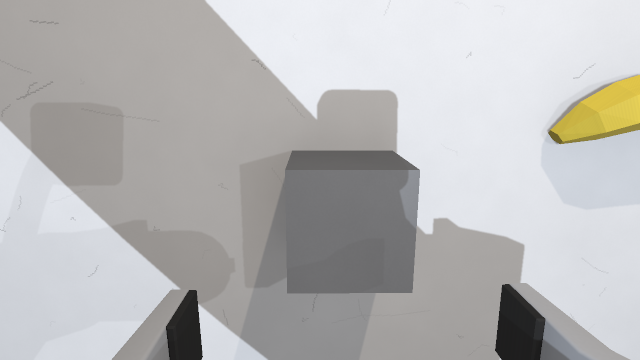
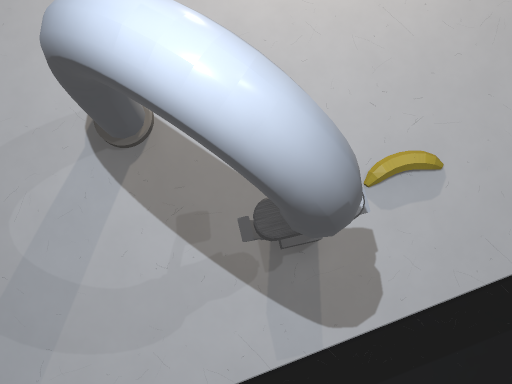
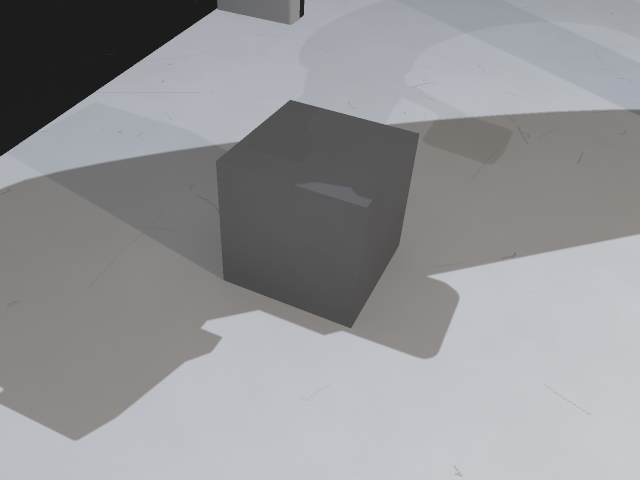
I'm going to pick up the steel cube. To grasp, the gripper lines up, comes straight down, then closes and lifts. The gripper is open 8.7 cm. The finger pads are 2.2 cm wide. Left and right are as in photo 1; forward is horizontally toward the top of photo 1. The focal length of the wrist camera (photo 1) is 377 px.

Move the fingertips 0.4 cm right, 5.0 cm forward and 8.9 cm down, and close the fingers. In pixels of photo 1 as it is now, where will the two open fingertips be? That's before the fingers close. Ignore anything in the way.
(253, 124) and (429, 122)

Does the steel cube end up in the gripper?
No

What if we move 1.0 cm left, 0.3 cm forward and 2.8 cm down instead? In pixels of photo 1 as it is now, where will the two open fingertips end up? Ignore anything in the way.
(193, 271) and (433, 266)

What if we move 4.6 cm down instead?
(233, 256) and (444, 252)
